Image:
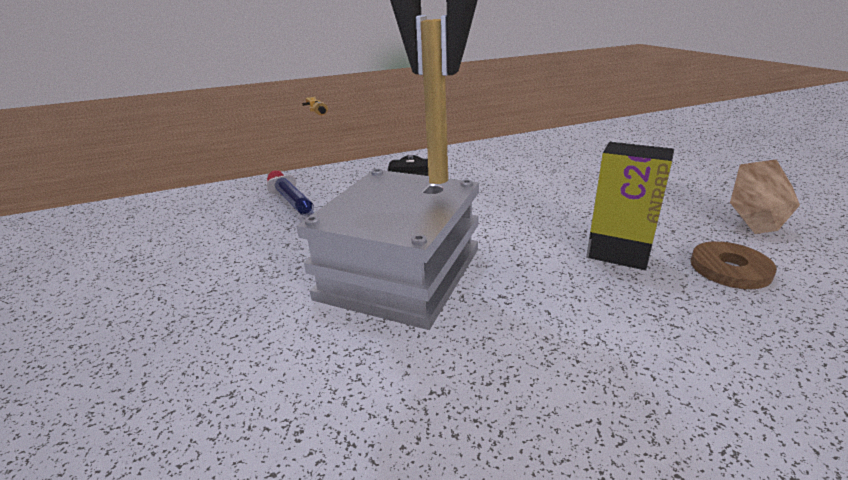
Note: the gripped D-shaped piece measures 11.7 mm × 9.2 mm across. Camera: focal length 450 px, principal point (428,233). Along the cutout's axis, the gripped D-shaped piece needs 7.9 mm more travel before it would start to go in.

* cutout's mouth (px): (431,189)
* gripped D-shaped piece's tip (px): (437,179)
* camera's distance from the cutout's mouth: 24.9 cm
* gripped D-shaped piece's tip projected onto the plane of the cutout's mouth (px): (437,193)
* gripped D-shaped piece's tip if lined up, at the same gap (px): (431,175)
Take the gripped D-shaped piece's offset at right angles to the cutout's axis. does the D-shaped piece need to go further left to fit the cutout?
yes
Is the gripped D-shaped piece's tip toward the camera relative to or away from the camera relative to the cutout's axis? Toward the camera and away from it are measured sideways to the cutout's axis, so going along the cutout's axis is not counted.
toward
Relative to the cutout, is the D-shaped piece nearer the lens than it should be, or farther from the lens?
Nearer
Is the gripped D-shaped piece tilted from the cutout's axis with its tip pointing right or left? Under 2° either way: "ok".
ok
